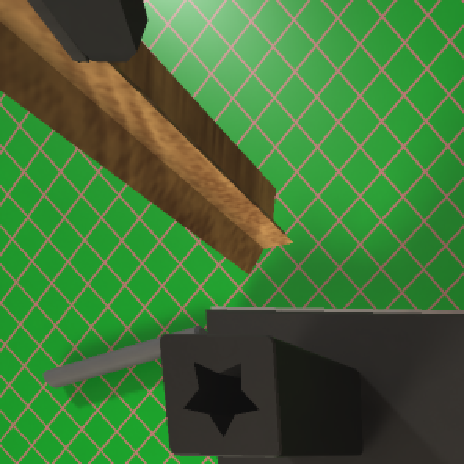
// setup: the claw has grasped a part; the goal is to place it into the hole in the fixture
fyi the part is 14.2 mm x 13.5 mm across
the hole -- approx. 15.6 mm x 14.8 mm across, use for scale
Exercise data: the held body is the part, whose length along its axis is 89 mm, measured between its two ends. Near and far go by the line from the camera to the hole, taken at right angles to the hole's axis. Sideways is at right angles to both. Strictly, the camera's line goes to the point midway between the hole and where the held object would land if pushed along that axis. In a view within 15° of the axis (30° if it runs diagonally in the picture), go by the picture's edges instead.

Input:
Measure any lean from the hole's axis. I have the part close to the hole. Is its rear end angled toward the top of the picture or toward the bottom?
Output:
Top
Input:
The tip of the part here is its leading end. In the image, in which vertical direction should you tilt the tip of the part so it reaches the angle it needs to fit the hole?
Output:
Up
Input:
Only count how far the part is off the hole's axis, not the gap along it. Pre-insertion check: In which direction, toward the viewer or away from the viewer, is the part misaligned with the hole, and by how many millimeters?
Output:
Toward the viewer, 9.4 mm
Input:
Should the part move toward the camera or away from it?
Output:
away
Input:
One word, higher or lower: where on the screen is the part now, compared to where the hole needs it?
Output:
higher
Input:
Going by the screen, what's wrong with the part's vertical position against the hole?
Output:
It's high
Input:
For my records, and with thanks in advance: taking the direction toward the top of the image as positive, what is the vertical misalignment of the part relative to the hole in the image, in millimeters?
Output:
+29.5 mm
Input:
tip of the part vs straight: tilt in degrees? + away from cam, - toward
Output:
-2.5°
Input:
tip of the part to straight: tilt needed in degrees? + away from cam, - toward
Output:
+2.5°
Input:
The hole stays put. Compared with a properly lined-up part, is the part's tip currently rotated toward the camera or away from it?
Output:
The tip is rotated 2.5° toward the camera.
